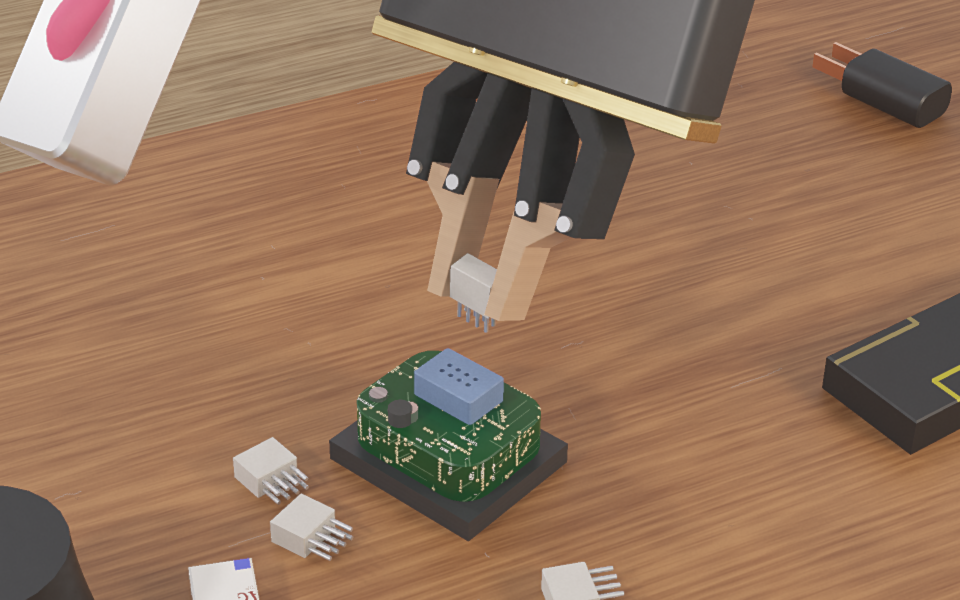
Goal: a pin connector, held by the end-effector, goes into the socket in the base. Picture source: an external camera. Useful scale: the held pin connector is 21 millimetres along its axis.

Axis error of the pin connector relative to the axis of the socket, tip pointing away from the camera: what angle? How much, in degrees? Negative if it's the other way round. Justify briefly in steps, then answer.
If it were straight, the pin connector would be seen about 53° from end-on
It's seen about 47° from end-on
Its upper end leans 53 - 47 = 6° toward the camera, so its tip points away from the camera
Final answer: 6

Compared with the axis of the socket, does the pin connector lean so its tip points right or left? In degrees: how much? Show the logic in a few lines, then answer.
Tip at (476, 320)
20 mm back along its center line: (478, 271)
If it were straight, that would be at (476, 267)
The difference has a component of 1.9 px right
At about 3.33 px/mm, that's 1.9 / 3.33 = 0.6 mm
Its upper end leans asin(0.6 / 20) = 2° that way, so its tip points left
Final answer: Left, 2°

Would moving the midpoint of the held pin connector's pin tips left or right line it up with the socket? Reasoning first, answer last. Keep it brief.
Tip at (476, 320), socket at (458, 374)
Gap along the axis ≈ 11.8 mm
Pushed straight in, it lands at (475, 350)
Its miss has a component of 16.9 px right
Scale that way ≈ 3.25 px/mm
Offset = 16.9 / 3.25 = 5.2 mm
Final answer: Left

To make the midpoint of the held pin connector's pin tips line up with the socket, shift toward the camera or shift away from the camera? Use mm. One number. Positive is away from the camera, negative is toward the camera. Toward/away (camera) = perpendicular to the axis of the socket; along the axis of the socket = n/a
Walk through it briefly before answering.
Tip at (476, 320), socket at (458, 374)
Gap along the axis ≈ 11.8 mm
Pushed straight in, it lands at (475, 350)
Its miss has a component of 23.9 px away from the camera
Scale that way ≈ 2.03 px/mm
Offset = 23.9 / 2.03 = 11.8 mm
Final answer: -11.8

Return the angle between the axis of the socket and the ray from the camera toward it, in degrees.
51°

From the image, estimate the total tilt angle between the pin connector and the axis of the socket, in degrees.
6°
